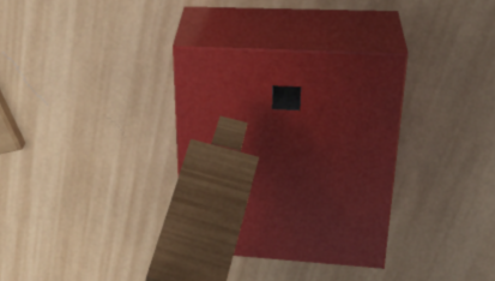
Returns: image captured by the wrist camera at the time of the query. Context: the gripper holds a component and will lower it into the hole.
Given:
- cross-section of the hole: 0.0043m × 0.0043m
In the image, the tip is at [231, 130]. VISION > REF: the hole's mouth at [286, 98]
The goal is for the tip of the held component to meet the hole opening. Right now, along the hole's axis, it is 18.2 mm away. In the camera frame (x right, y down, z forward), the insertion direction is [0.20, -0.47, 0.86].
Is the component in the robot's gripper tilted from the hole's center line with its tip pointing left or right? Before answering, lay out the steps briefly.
Tip at [231, 130]
20 mm back along its center line: [204, 220]
If it were straight, that would be at [218, 227]
The difference has a component of 13.8 px left
At about 8.85 px/mm, that's 13.8 / 8.85 = 1.6 mm
Its tail end leans asin(1.6 / 20) = 5° that way, so its tip points right
Answer: Right

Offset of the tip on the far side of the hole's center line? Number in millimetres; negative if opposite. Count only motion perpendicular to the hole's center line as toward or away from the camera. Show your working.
Tip at [231, 130], hole at [286, 98]
Gap along the axis ≈ 18.2 mm
Pushed straight in, it lands at [240, 65]
Its miss has a component of 28.8 px to the near side
Scale that way ≈ 5.58 px/mm
Offset = 28.8 / 5.58 = 5.2 mm
Answer: -5.2

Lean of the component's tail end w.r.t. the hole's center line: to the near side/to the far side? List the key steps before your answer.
If it were straight, the component would be seen about 34° from end-on
It's seen about 32° from end-on
Its tail end leans 34 - 32 = 2° to the near side, so its tip points to the far side
Answer: Near side

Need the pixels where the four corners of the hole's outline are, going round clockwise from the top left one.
[272, 85], [300, 86], [299, 110], [272, 109]

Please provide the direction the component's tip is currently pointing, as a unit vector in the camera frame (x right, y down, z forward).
[0.28, -0.43, 0.86]

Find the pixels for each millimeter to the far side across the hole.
5.5

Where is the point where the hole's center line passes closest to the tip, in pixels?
[284, 167]
